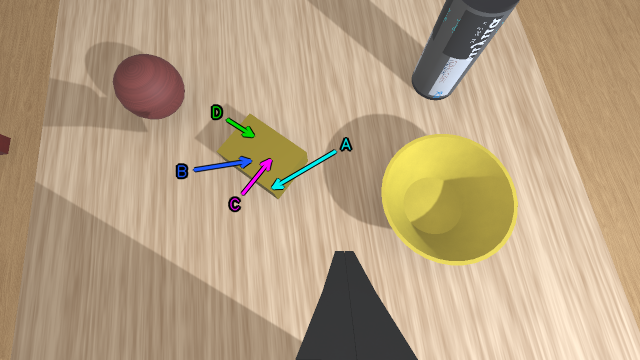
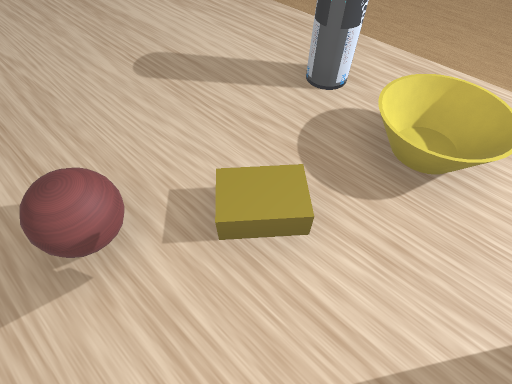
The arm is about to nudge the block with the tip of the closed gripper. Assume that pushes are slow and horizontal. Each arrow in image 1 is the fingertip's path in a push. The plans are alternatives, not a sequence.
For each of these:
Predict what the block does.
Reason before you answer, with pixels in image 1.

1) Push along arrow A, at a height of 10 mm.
Center of mass: [264, 156]
Path: [334, 151] to [273, 187]
Looking along the push, its line passes 34 mm left of the center of mass.
Pushing on the left turns it clockwise.
Answer: It slides, and turns clockwise by about 15° (seen from above).

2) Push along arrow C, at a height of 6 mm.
Center of mass: [264, 156]
Path: [243, 193] to [269, 160]
Looking along the push, its line passes 5 mm right of the center of mass.
Pushing on the right turns it counterclockwise.
Answer: It slides, and turns counterclockwise by about 20° (seen from above).
